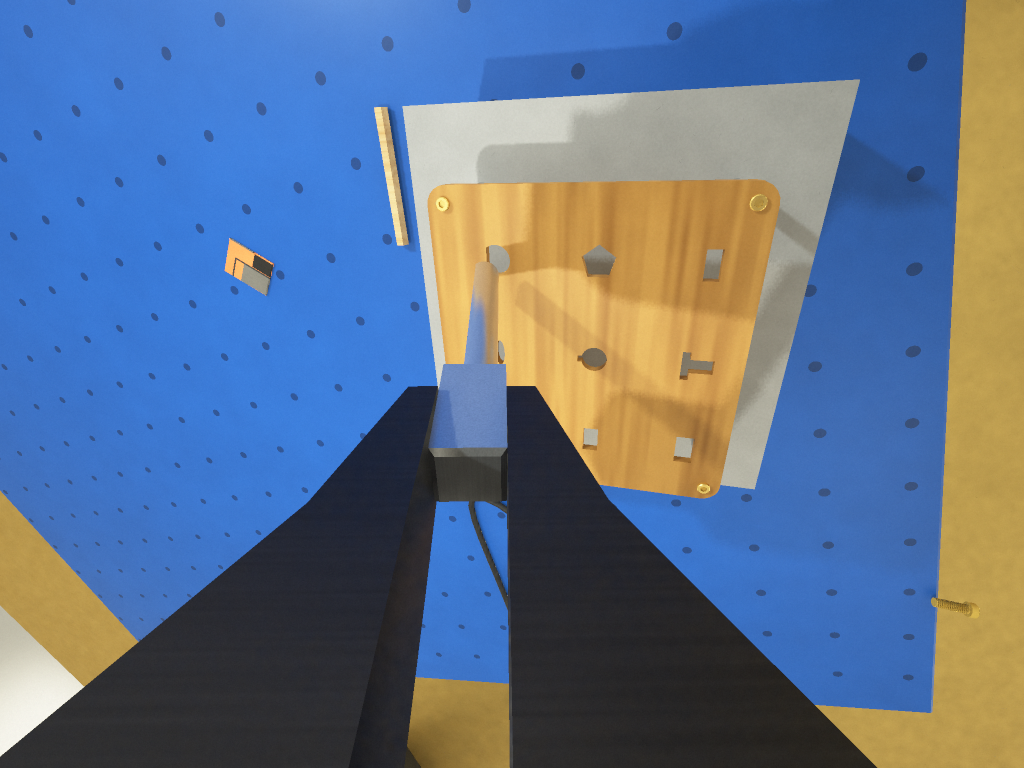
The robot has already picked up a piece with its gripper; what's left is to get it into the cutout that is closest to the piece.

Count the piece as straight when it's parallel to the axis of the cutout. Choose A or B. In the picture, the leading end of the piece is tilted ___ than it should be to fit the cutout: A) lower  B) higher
B
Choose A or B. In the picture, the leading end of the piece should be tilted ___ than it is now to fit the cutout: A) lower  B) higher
A
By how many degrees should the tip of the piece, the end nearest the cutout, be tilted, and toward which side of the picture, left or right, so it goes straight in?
15.6° to the right
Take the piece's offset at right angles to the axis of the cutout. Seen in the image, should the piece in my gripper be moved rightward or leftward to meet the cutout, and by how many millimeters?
Rightward, 1 mm
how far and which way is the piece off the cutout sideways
1 mm left
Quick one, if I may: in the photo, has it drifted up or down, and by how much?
Down, 3 mm
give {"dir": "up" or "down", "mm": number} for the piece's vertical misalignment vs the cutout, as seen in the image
{"dir": "down", "mm": 3}
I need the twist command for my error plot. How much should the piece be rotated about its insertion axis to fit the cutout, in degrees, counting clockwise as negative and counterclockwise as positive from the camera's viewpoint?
3.6°
